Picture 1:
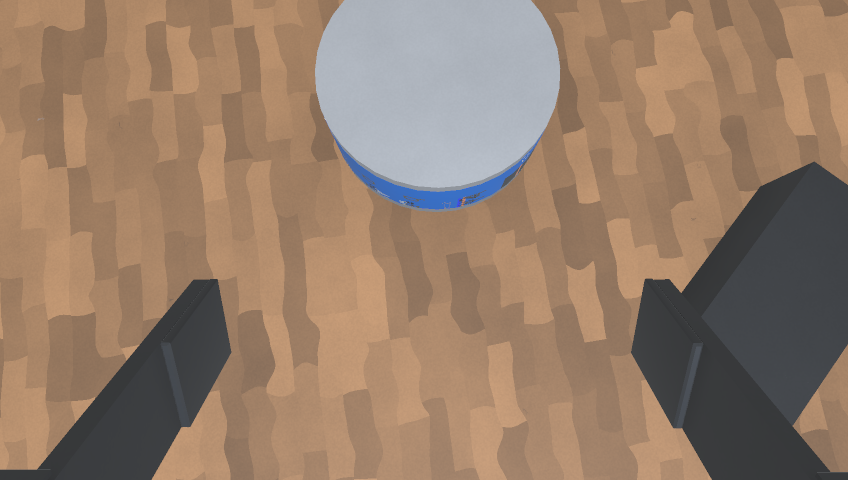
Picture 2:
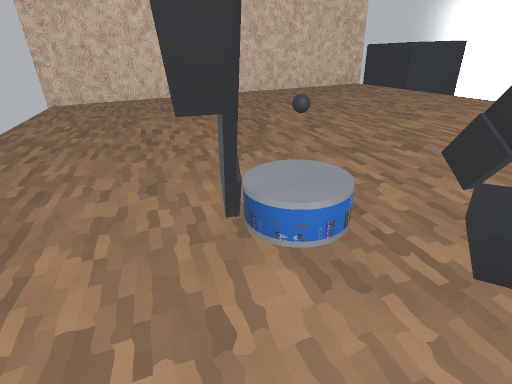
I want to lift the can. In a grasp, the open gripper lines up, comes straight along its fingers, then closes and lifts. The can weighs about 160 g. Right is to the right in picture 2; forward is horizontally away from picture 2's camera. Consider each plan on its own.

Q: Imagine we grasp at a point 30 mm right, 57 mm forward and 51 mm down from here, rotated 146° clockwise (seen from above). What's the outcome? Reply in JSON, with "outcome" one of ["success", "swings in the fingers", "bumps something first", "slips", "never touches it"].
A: {"outcome": "slips"}

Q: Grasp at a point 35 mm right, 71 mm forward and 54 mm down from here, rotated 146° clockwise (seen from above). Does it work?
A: No.

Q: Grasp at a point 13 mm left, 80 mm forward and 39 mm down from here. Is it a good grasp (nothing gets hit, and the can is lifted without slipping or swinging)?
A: Yes.

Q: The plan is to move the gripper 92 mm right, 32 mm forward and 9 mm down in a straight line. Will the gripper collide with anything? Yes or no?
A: No

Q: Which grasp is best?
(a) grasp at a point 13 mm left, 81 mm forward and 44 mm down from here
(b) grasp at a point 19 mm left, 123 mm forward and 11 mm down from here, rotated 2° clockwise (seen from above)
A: (a)

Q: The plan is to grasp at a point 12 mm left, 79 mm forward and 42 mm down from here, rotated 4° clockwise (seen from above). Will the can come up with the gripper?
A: Yes.

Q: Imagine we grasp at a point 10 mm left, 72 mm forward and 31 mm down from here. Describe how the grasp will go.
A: It slips out of the fingers as they lift.

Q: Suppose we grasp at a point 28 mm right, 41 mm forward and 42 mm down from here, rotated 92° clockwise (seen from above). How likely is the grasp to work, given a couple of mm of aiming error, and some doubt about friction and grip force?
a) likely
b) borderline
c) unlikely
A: c

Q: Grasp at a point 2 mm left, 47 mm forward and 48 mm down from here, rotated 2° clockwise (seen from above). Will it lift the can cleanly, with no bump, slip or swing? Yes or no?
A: No

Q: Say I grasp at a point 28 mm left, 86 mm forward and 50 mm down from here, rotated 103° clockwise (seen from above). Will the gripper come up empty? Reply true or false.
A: false

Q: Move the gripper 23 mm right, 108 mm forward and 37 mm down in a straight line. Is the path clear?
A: No.

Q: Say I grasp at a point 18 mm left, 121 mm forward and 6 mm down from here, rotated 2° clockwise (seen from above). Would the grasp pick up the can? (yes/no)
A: no

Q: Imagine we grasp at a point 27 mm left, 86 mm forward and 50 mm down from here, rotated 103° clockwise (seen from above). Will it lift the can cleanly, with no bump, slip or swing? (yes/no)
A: yes

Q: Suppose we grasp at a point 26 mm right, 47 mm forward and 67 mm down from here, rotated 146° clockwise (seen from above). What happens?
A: A finger hits the table on the way in.

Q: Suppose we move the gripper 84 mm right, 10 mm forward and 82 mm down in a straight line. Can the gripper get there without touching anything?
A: No.

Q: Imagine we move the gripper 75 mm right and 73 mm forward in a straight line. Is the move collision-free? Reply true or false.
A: true

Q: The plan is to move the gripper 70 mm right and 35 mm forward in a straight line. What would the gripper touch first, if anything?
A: Nothing
